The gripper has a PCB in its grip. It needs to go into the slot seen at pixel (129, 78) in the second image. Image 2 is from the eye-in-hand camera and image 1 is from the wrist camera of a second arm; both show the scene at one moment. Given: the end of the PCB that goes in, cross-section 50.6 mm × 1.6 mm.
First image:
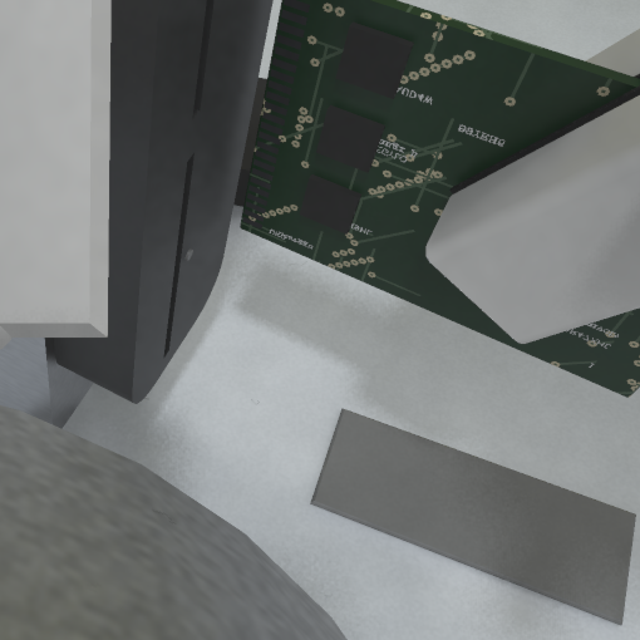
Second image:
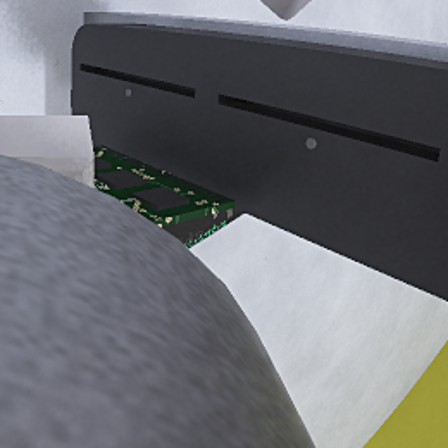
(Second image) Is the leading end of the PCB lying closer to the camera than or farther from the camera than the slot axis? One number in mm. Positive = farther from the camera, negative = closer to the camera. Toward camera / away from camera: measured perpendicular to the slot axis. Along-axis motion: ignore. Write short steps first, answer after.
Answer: The second image: leading end at (160, 172), slot at (129, 78)
The first image: leading end at (261, 116), slot at (176, 270)
Let g be the gap along the axis, d the offset away from the second image's camera, and s the offset downward in the second image
s ≈ 24.4 mm
In the second image it looks -5.9 mm out along the axis: 0.82 g + 0.57 d - 0.06 s = -5.9
In the first image it looks 1.7 mm out along the axis: 0.97 g + 0.22 d + 0.08 s = 1.7
Solving: g = 2.2 mm, d = -11.0 mm
Final answer: -11.0
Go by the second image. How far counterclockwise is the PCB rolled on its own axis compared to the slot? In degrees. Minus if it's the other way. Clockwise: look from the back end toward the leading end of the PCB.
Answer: 0
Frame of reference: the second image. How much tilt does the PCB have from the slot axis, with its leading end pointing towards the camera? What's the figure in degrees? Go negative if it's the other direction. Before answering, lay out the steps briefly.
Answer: If it were straight, the PCB would be seen about 53° from end-on
It's seen about 52° from end-on
Its back end leans 53 - 52 = 1° closer to the camera, so its leading end points farther from the camera
Final answer: -1
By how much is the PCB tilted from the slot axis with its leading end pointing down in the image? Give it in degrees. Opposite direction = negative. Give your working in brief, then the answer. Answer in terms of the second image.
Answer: Leading end at (160, 172)
10 mm back along its center line: (126, 178)
If it were straight, that would be at (126, 178)
The difference has a component of 0.7 px up in the image
At about 4.3 px/mm, that's 0.7 / 4.3 = 0.2 mm
Its back end leans asin(0.2 / 10) = 1° that way, so its leading end points down in the image
Final answer: 1
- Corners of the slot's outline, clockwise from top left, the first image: (194, 152), (169, 350), (163, 359), (187, 162)
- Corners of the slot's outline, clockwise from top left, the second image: (80, 63), (195, 88), (194, 98), (80, 70)
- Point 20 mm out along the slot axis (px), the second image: (61, 83)
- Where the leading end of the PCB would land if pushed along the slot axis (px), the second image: (167, 170)
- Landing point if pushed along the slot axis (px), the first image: (247, 111)
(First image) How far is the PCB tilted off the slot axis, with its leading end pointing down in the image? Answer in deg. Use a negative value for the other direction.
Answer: 0
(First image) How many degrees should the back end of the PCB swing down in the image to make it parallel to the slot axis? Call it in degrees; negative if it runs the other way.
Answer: 0
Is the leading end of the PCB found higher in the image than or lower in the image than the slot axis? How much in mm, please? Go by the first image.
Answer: Higher, 26.8 mm
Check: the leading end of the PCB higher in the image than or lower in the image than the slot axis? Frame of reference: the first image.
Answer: Higher
